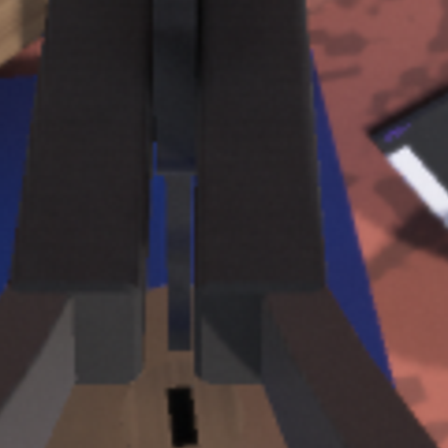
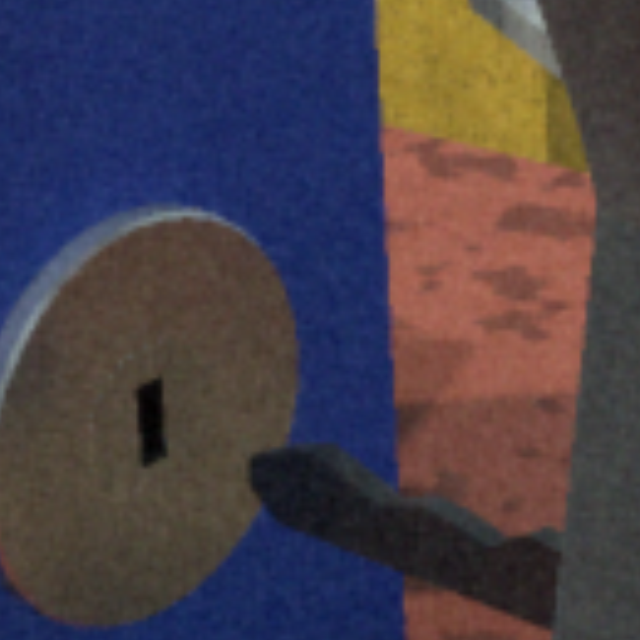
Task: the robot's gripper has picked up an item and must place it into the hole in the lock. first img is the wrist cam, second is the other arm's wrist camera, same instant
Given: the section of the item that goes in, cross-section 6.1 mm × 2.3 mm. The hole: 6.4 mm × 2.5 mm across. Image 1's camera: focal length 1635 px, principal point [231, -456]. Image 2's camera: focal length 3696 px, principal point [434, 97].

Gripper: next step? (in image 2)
Turn the item 7 degrees counterclockwise, as seen from its tail end. Then guide it straight in.
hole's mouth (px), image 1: [182, 416]
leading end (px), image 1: [180, 342]
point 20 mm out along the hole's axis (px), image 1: [180, 276]
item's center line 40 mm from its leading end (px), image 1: [177, 26]
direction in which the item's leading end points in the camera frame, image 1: [-0.01, 0.89, 0.46]
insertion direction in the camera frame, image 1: [-0.01, 0.89, 0.46]
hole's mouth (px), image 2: [151, 422]
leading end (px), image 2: [259, 465]
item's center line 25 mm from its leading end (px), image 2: [533, 570]
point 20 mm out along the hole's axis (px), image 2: [356, 503]
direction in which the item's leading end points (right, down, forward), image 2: [-0.74, -0.21, 0.64]
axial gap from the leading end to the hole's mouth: 10.7 mm
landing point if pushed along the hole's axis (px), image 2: [151, 423]
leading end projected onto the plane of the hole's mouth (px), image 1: [181, 416]
